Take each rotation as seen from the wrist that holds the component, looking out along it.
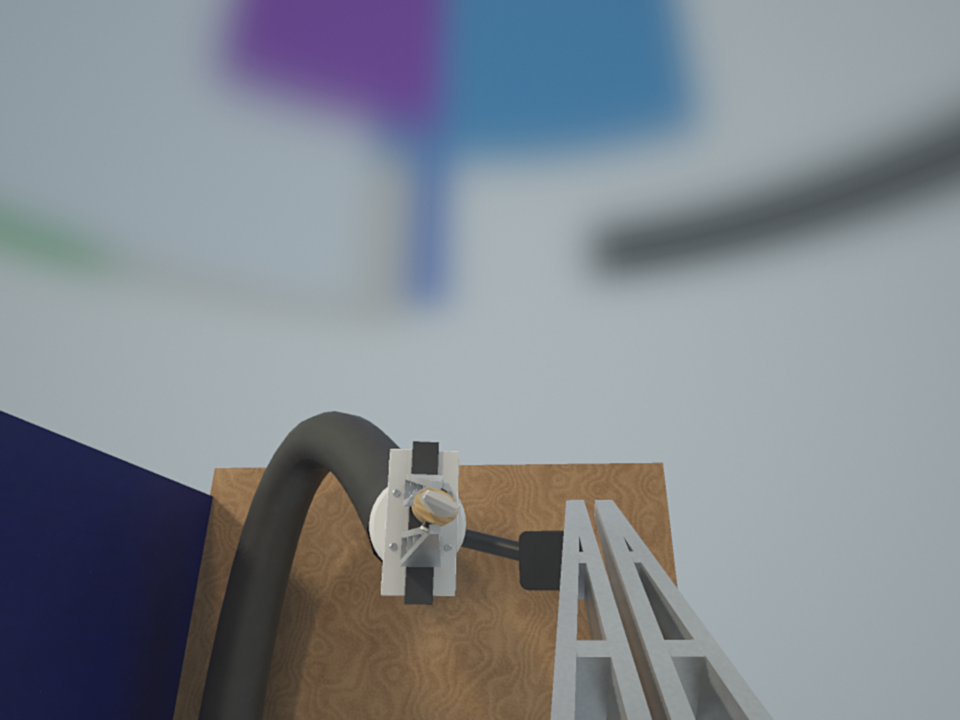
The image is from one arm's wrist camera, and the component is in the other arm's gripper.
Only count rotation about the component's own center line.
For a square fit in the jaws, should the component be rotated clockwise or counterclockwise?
Clockwise
